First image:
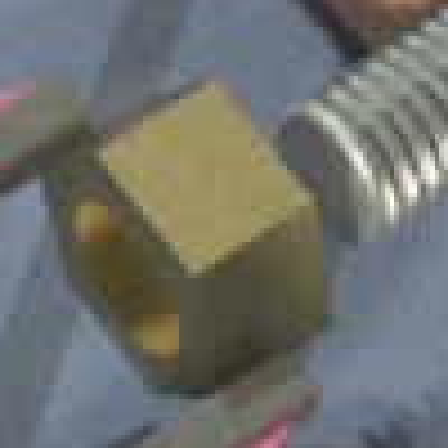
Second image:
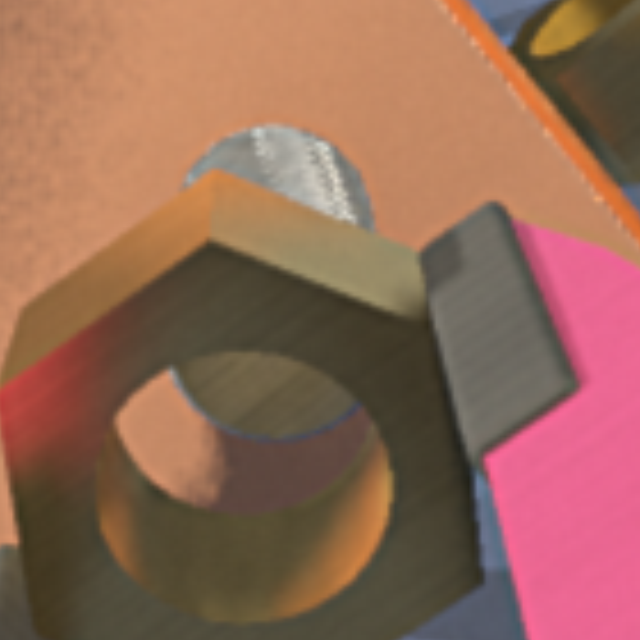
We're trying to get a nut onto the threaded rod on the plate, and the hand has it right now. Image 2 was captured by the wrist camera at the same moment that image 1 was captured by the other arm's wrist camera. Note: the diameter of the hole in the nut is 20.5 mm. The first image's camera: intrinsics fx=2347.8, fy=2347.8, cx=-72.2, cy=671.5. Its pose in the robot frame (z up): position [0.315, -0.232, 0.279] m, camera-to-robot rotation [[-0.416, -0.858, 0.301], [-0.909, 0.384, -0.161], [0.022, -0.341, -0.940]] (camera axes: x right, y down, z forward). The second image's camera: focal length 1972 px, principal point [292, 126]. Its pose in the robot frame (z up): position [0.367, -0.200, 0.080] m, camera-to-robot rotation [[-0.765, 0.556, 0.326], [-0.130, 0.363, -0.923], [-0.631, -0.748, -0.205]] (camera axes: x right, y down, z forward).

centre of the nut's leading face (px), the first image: [241, 208]
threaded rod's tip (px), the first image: [324, 180]
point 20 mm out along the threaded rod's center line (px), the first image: [193, 264]
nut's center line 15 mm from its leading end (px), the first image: [140, 271]
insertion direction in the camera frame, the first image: [0.81, -0.54, 0.22]
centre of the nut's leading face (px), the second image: [244, 393]
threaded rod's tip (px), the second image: [276, 336]
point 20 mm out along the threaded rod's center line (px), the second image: [279, 433]
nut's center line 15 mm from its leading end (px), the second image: [243, 477]
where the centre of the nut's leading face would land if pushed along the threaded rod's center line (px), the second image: [245, 341]
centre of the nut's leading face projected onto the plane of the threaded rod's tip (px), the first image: [314, 161]
